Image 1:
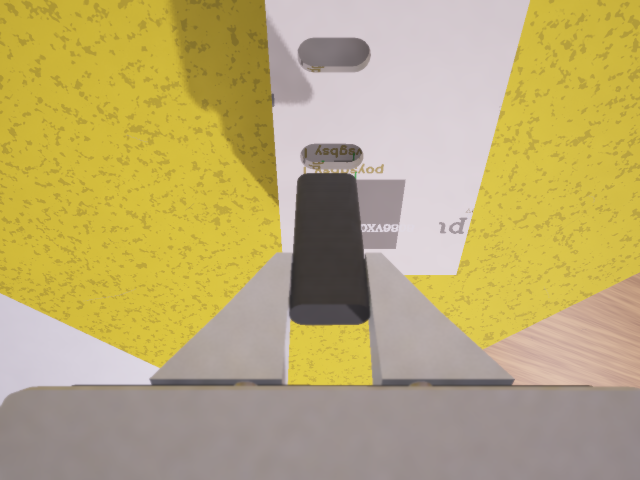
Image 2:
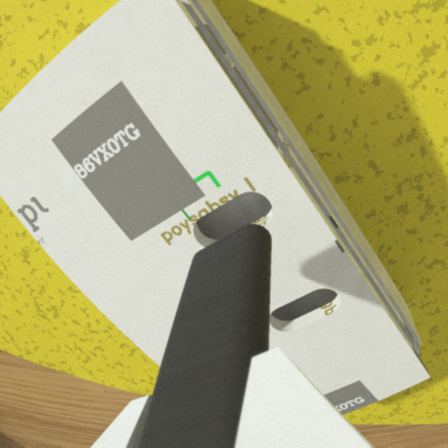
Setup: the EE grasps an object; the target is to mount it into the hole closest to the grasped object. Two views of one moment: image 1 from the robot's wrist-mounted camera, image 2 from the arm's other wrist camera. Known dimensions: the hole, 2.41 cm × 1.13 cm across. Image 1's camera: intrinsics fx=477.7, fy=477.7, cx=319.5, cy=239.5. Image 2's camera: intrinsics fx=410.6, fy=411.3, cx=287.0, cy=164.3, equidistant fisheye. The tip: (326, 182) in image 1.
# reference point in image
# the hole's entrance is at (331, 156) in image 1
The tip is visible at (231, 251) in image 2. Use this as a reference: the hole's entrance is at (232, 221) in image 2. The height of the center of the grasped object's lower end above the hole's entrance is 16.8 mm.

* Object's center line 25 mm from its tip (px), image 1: (327, 228)
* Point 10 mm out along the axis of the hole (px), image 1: (332, 171)
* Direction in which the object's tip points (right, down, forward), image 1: [0.00, -0.66, 0.75]
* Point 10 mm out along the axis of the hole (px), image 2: (228, 241)
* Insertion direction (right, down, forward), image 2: [-0.02, -0.37, 0.93]
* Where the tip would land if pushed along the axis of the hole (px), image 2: (237, 217)
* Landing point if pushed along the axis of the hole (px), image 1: (326, 157)
